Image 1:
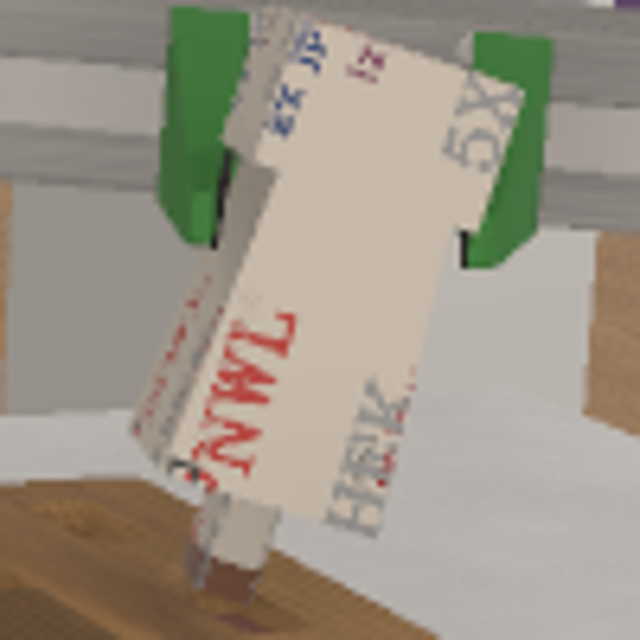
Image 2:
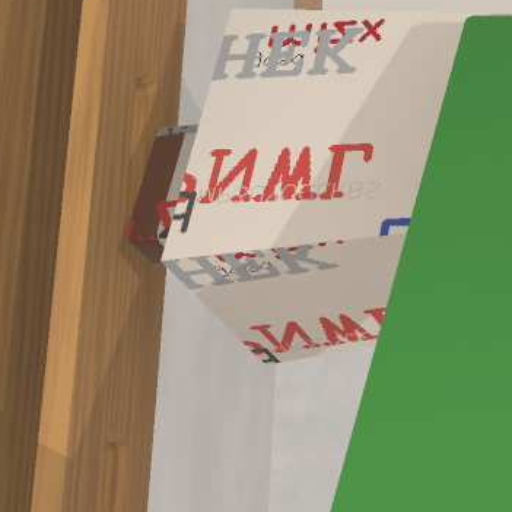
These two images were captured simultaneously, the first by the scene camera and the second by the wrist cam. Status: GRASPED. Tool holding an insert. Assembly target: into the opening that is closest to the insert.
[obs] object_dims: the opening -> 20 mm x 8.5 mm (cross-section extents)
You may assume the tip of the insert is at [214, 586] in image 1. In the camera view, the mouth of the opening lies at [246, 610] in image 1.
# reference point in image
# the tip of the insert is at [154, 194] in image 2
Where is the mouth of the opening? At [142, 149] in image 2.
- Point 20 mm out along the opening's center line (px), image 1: [254, 462]
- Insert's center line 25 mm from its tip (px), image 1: [273, 408]
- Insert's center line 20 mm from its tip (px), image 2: [285, 184]
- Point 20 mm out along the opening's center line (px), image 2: [285, 149]
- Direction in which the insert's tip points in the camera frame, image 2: [-0.97, 0.08, 0.25]
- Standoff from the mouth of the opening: 1.8 mm
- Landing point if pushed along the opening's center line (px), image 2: [142, 194]
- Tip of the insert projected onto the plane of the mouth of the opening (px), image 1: [213, 599]
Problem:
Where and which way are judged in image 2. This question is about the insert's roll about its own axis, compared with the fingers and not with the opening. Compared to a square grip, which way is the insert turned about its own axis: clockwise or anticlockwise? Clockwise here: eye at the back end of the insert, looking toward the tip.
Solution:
Anticlockwise
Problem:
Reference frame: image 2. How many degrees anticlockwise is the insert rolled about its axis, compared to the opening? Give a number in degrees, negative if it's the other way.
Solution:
-20
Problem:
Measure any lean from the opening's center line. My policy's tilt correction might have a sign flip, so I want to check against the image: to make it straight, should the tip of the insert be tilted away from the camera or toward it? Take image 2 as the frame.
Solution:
The tip should be tilted toward the camera.
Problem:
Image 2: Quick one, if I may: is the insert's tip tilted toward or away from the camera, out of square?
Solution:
Away
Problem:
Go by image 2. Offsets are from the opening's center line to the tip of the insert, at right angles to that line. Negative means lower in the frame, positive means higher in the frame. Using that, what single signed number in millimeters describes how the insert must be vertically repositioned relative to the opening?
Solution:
+6.4 mm
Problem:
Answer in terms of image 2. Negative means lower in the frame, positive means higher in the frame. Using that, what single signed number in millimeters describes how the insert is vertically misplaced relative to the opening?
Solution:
-6.4 mm
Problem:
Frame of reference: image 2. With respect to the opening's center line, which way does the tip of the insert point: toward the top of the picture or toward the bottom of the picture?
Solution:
Down
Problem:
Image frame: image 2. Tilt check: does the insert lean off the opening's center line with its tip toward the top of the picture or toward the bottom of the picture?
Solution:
Down
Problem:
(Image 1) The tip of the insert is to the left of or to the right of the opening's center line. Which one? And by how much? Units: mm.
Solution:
4.4 mm left
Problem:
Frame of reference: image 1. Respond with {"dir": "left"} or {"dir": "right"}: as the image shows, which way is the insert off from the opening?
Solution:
{"dir": "left"}
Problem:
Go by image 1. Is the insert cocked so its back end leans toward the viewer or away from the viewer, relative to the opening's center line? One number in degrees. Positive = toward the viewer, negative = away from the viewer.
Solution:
-7
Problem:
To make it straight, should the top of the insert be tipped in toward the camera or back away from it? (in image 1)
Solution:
It should be tipped 7 degrees in toward the camera.
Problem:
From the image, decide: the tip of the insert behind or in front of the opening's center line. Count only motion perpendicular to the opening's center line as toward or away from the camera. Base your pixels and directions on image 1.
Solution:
Behind
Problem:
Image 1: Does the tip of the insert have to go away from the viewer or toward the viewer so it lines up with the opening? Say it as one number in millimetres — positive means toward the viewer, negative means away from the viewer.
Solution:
4.7
